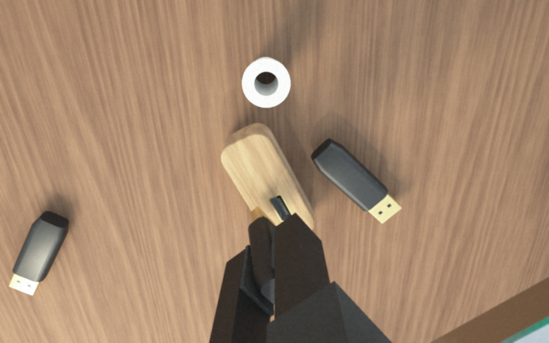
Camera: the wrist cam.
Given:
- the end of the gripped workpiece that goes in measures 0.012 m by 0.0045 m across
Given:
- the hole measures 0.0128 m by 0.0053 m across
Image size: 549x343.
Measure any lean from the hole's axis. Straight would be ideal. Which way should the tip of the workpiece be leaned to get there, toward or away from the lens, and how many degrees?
Toward the lens, 3°
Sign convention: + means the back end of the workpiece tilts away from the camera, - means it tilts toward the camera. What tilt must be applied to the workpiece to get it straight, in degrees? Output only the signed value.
+3
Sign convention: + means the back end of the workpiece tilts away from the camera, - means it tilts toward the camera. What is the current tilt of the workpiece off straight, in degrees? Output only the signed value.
-3
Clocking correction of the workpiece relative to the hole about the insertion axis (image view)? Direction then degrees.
CW 13 deg
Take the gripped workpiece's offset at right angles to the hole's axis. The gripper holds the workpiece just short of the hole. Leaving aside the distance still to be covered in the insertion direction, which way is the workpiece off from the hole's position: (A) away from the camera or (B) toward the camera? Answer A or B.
A
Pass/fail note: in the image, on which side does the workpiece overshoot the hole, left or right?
Left
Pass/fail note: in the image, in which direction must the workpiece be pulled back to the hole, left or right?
Right
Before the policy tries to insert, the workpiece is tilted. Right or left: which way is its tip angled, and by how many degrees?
Left, 6 degrees
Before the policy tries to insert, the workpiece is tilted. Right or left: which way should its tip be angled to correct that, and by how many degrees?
Right, 6 degrees
